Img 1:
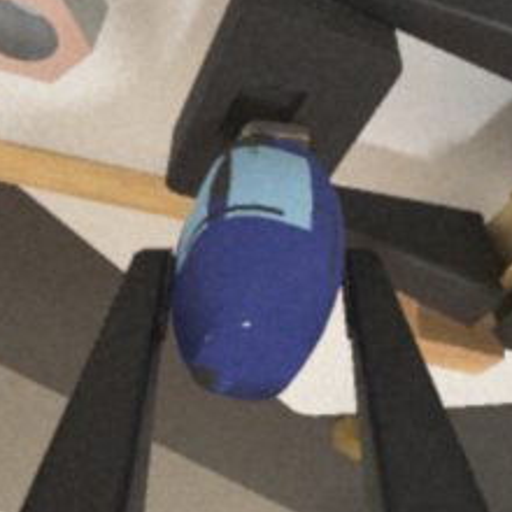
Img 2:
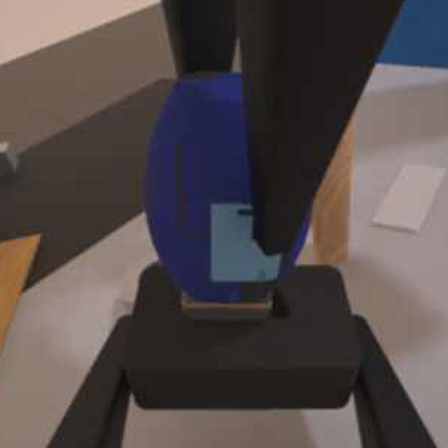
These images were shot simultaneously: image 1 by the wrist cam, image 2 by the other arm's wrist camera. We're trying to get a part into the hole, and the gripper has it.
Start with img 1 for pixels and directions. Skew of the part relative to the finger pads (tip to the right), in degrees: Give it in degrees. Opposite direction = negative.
+3
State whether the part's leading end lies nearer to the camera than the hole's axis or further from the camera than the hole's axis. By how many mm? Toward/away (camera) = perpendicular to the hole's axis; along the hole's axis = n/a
5.7 mm further
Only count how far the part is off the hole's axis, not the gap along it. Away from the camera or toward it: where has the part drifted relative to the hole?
Away from it
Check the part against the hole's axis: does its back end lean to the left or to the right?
Left
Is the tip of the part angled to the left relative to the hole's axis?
No
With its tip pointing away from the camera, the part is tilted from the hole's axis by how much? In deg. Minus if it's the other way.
+3
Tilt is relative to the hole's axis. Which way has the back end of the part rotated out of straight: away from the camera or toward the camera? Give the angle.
Toward the camera, 3°
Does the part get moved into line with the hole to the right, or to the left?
left
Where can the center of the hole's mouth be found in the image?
(258, 121)
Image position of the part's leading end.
(265, 148)
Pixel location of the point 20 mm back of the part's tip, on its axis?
(259, 222)
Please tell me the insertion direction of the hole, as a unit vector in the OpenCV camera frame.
[0.00, -0.68, 0.73]
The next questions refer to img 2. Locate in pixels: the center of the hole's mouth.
(247, 297)
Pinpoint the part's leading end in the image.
(226, 303)
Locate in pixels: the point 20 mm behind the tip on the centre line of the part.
(228, 230)
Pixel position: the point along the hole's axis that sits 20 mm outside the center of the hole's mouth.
(248, 229)
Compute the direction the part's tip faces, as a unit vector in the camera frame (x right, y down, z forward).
[-0.04, 0.78, 0.62]
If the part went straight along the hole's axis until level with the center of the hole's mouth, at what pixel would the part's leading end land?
(226, 307)
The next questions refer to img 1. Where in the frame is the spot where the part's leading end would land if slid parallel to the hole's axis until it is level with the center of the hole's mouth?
(265, 142)
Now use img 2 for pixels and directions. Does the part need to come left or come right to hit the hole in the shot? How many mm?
Right, 4.8 mm
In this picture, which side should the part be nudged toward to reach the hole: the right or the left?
It should be nudged toward the right.
